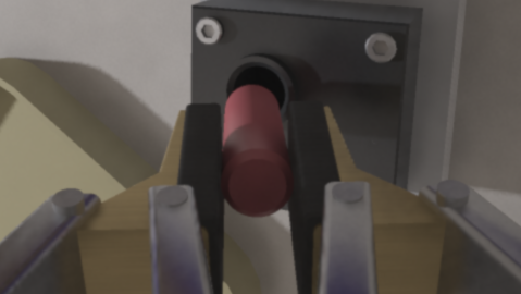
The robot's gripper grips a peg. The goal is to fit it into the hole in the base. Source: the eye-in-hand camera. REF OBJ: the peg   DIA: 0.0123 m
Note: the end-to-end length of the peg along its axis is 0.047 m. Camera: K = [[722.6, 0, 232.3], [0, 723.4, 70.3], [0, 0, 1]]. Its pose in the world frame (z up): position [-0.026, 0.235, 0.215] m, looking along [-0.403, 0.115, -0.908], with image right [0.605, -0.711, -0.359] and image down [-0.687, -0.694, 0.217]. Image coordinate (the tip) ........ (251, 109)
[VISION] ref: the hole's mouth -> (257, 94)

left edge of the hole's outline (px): (231, 91)

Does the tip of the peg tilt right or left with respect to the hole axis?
left

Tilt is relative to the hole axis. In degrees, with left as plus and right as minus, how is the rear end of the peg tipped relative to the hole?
-21°
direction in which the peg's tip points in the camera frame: [0.01, -0.22, 0.98]

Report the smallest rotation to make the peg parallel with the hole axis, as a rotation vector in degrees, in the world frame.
[-15, -14, 0]

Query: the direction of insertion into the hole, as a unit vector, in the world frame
[0.00, 0.00, -1.00]

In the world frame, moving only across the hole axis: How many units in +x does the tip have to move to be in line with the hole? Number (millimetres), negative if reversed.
1.9

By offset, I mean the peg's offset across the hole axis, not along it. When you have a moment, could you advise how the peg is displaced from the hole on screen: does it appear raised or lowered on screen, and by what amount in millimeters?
Lowered, 2.6 mm

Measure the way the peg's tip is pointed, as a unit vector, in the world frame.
[-0.24, 0.26, -0.94]
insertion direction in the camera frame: [0.36, -0.22, 0.91]
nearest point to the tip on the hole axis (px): (251, 98)
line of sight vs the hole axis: 24°
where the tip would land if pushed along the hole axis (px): (257, 105)
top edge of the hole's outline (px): (257, 67)
